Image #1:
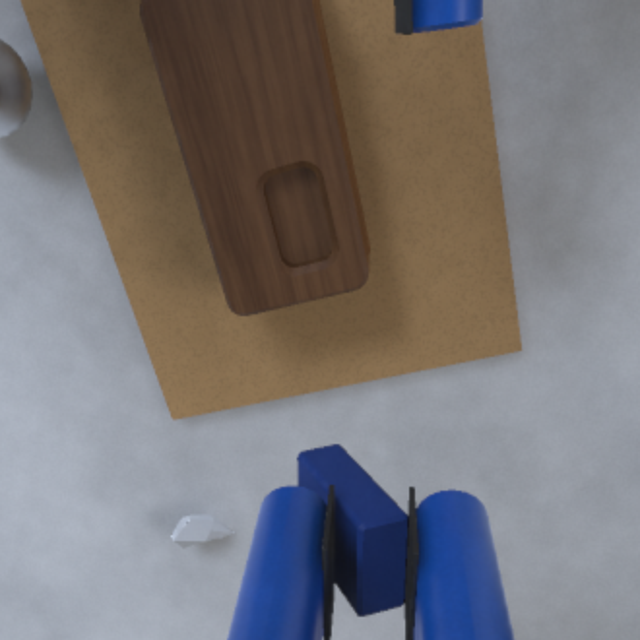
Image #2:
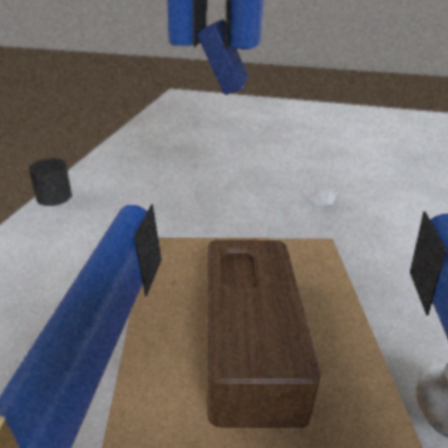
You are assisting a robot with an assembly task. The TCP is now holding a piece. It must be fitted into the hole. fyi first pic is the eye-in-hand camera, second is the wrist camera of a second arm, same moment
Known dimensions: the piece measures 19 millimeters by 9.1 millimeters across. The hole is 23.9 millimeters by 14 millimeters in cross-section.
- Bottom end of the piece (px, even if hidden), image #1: (319, 489)
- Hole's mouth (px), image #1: (297, 220)
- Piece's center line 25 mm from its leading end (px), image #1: (376, 560)
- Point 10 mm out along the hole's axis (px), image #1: (293, 229)
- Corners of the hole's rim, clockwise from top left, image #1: (259, 180), (313, 164), (335, 259), (283, 272)
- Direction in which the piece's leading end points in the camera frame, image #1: [-0.29, -0.45, 0.85]
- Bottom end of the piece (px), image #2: (237, 86)
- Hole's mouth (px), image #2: (239, 266)
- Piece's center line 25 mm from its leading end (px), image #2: (213, 31)
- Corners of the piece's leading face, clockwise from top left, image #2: (232, 84), (247, 77), (242, 88), (225, 95)
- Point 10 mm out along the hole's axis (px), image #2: (240, 249)
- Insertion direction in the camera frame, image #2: [0.00, 0.86, 0.51]
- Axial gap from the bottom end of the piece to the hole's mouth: 72.3 mm
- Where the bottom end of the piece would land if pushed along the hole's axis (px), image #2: (231, 221)
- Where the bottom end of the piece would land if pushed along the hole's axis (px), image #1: (337, 351)

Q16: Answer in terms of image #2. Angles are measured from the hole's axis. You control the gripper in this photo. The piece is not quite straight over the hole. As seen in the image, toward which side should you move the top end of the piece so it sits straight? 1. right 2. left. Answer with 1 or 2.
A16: 1

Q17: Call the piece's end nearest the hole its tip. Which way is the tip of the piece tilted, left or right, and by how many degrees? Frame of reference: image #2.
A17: Right, 26 degrees

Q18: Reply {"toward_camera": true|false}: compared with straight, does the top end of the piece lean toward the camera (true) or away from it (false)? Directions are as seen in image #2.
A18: {"toward_camera": false}

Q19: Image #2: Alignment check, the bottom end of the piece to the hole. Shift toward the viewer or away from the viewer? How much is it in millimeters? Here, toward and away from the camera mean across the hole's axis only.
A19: Toward, 36.3 mm

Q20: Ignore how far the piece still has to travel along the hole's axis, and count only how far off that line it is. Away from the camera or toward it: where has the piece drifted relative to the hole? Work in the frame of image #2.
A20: Away from it

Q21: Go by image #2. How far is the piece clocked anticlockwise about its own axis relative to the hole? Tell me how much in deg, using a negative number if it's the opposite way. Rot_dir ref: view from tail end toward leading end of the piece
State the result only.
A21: -12

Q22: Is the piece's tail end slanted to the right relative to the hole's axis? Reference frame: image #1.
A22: Yes

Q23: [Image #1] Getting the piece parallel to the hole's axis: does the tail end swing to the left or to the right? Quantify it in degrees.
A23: Left, 26°
